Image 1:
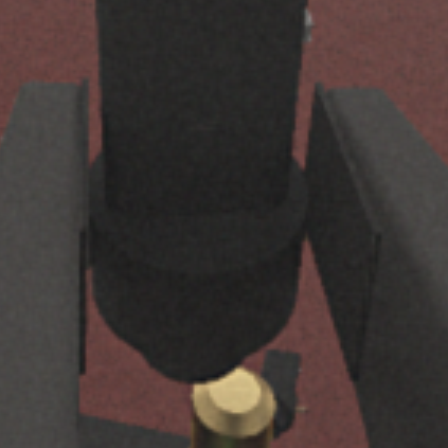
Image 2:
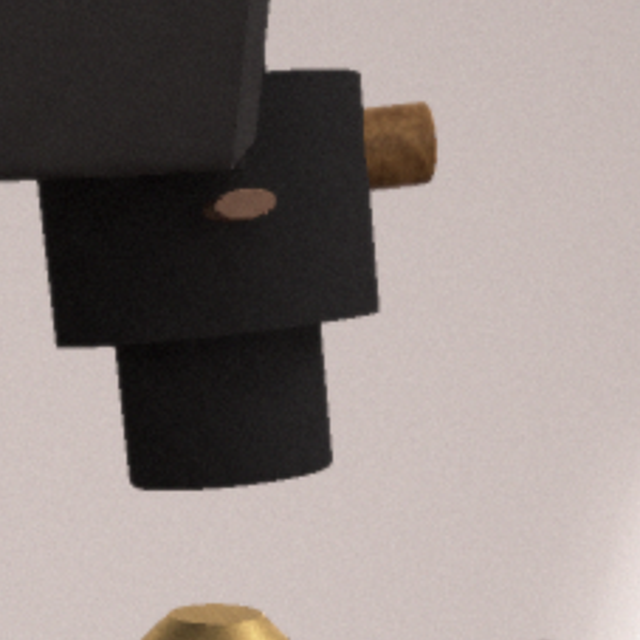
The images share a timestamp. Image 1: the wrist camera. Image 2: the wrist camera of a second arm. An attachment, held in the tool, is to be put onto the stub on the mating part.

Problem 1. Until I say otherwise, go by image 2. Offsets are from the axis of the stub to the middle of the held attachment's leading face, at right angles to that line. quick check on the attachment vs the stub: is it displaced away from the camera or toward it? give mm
away from the camera, 5.9 mm
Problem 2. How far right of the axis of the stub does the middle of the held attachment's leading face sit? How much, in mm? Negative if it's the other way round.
+1.1
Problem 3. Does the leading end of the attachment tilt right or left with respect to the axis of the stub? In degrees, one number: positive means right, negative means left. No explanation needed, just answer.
+6
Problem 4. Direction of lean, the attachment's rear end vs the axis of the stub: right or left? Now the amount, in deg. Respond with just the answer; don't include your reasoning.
6° left
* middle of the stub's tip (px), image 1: [234, 389]
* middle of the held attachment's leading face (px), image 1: [192, 331]
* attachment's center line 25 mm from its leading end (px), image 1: [195, 200]
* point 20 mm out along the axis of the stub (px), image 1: [243, 282]
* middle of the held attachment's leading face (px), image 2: [230, 475]
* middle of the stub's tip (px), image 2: [215, 613]
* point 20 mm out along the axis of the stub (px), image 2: [216, 334]
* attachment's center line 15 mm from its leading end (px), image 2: [210, 271]
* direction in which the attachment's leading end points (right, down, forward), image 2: [0.11, 0.98, 0.18]
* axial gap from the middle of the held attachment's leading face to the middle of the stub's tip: 9.2 mm
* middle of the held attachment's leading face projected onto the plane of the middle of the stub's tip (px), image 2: [230, 596]
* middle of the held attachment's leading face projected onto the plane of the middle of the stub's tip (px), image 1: [189, 378]
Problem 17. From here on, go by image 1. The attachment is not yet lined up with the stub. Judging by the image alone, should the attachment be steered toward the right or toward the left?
Toward the right
